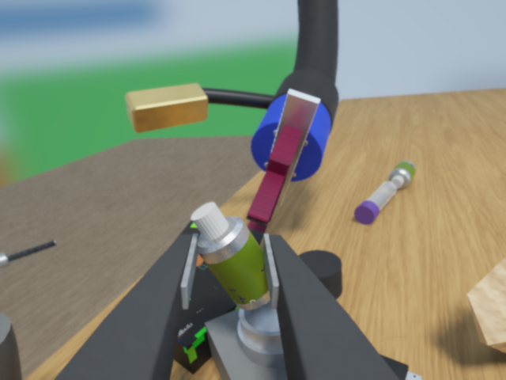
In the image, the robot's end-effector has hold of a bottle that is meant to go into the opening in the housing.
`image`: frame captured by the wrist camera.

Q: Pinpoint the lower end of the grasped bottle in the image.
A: [258, 291]
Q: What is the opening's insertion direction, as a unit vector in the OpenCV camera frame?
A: [0.12, 0.92, 0.36]
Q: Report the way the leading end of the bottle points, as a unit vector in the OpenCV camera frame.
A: [0.48, 0.80, 0.37]
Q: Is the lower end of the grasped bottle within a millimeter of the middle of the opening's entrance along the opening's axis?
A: No
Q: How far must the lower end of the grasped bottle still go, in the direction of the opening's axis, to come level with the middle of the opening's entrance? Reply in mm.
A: 12.3 mm
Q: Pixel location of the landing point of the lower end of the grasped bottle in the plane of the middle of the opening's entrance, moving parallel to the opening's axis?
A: [261, 311]
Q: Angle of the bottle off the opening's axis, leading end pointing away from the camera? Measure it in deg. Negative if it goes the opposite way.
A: 2
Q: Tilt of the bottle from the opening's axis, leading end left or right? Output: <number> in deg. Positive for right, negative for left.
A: 22
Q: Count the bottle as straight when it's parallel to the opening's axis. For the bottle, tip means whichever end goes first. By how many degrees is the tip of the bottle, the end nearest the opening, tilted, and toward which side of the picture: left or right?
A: 22° to the right
